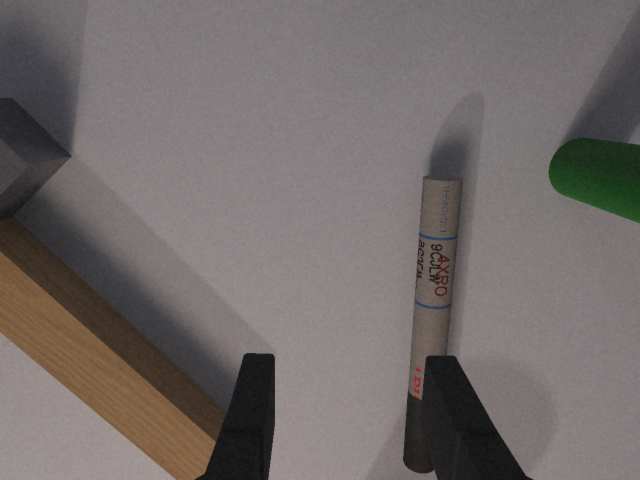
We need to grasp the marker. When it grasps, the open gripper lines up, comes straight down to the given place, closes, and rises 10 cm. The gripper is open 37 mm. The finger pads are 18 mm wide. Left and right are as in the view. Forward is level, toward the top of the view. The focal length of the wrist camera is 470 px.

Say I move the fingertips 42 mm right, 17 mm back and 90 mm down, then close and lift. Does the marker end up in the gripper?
Yes

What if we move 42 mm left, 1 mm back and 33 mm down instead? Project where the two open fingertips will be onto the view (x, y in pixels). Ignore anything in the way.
(149, 332) and (266, 333)

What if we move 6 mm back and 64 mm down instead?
(288, 306) and (384, 307)
